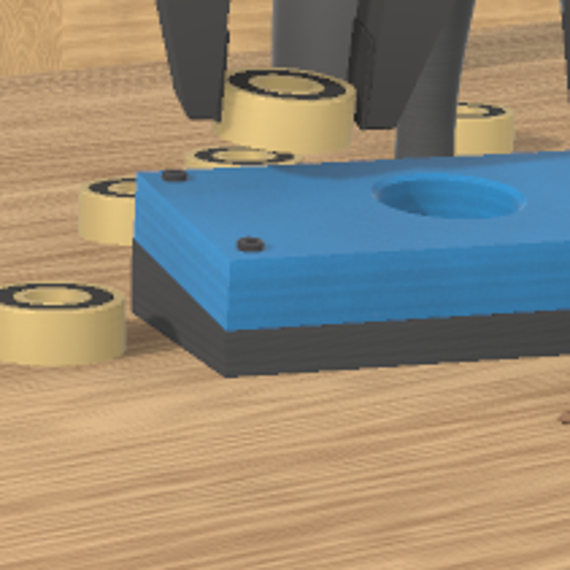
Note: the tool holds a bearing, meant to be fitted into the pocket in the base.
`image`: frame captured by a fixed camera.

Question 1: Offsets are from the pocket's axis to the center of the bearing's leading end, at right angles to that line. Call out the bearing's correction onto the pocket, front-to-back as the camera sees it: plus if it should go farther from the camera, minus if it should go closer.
-11.9 mm
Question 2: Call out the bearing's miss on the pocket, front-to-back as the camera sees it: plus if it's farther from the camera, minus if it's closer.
+11.9 mm
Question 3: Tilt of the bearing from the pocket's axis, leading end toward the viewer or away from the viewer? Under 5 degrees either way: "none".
none
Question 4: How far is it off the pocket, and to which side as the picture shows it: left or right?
31.3 mm to the left
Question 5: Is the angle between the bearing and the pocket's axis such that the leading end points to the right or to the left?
Left
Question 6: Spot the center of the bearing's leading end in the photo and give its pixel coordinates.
(281, 134)
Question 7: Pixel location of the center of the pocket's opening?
(448, 195)
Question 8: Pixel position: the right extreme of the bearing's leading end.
(351, 141)
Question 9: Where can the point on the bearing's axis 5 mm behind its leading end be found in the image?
(284, 108)
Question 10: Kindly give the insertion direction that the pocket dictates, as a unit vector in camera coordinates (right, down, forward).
[-0.03, 0.95, 0.32]
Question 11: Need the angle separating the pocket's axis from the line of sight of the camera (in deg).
73.3 degrees
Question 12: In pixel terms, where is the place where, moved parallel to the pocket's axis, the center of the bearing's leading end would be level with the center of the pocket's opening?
(279, 166)
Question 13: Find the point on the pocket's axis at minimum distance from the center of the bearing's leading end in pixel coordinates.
(451, 163)
